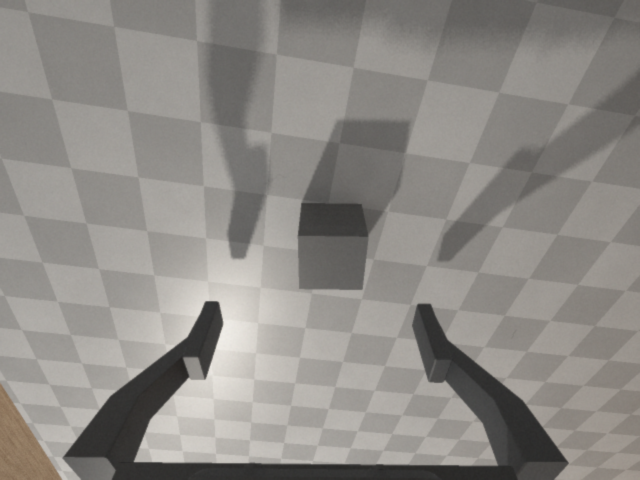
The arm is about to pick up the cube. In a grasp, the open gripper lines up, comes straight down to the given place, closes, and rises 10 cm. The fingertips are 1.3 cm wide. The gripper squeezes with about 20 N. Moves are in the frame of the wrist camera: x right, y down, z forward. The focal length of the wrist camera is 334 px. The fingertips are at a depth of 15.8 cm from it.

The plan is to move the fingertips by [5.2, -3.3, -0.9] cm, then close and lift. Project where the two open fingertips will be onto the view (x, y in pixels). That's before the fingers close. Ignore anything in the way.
[333, 242] and [536, 245]

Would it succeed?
No

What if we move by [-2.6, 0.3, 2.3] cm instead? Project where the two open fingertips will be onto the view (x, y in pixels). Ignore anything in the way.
[185, 309] and [353, 311]

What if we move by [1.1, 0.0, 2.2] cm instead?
[255, 303] and [423, 305]

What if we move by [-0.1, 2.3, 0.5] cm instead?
[222, 358] and [408, 360]
